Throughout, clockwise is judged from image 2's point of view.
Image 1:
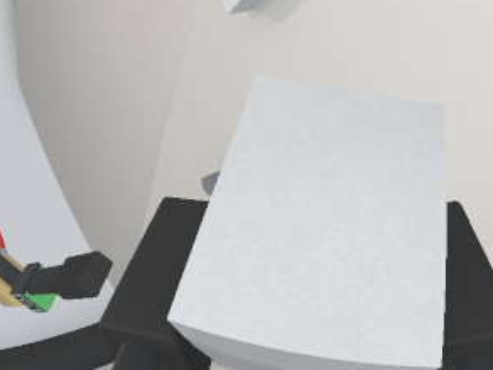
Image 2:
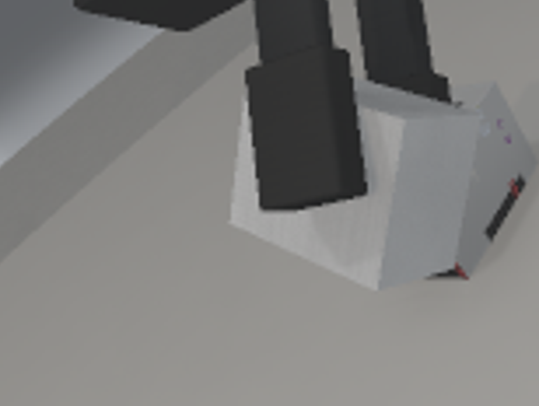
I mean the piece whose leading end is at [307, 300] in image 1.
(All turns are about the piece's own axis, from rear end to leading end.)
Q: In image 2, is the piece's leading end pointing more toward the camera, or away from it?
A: toward

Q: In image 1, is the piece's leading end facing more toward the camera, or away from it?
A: away

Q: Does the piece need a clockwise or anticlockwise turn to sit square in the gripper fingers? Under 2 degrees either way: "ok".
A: clockwise
